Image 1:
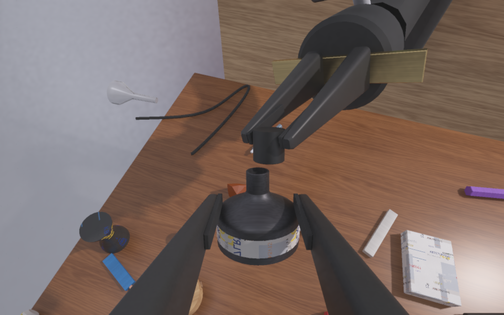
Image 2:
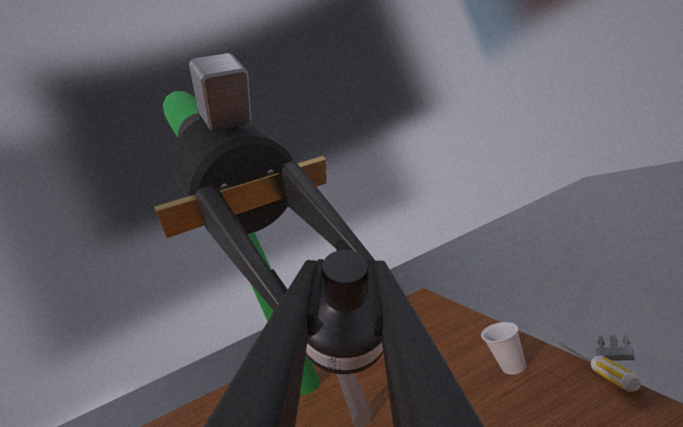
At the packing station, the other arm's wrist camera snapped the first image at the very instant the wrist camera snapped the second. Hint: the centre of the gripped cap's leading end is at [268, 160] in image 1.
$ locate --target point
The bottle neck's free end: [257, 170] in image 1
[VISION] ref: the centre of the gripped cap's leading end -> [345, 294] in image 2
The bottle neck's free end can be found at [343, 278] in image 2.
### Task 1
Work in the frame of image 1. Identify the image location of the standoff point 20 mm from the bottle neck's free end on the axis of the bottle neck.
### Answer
[257, 132]
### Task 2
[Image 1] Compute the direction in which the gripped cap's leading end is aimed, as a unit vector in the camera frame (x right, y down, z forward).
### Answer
[0.01, 0.96, 0.26]
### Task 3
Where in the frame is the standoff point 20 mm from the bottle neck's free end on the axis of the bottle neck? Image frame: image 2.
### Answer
[343, 244]
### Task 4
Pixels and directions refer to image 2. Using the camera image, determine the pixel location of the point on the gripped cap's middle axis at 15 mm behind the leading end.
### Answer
[345, 269]
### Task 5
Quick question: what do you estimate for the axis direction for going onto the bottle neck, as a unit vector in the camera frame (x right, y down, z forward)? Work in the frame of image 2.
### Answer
[0.00, 0.81, 0.59]
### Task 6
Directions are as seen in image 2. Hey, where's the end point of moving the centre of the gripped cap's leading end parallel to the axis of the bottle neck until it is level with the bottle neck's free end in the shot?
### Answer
[345, 299]
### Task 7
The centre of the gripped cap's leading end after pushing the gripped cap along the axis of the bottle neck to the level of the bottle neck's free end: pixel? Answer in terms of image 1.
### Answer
[268, 164]
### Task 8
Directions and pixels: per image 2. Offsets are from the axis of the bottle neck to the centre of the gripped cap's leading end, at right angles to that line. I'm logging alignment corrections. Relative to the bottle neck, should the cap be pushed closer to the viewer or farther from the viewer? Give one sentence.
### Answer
It should be pushed farther from the viewer.
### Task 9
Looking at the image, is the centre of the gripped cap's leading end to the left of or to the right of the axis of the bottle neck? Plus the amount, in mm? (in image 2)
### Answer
right, 1 mm
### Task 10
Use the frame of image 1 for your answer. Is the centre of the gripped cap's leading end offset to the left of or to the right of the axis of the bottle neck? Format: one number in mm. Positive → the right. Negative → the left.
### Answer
6
